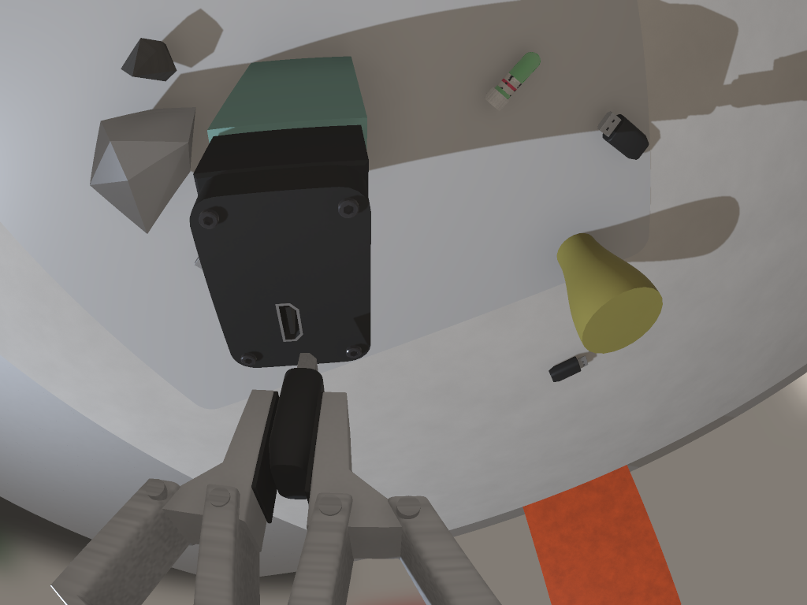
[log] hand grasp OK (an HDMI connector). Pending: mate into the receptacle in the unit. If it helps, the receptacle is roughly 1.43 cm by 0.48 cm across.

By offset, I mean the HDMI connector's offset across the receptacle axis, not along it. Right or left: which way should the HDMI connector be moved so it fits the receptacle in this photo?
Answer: left
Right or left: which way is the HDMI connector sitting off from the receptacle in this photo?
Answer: right
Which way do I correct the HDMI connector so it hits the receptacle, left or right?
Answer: left
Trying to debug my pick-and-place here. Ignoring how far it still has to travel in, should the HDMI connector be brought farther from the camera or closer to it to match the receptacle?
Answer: Closer
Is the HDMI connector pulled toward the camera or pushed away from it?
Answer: pushed
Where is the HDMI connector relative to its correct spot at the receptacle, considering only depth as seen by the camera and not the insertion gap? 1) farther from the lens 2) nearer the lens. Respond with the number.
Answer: 1
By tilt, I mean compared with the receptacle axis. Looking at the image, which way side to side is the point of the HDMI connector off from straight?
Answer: Right
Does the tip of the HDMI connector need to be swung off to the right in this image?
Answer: No.
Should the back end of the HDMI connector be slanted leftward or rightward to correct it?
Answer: It should be slanted rightward.
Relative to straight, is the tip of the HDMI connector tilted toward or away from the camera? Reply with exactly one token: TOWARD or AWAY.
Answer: AWAY
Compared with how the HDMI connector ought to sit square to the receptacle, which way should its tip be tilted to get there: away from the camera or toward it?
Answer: Toward it
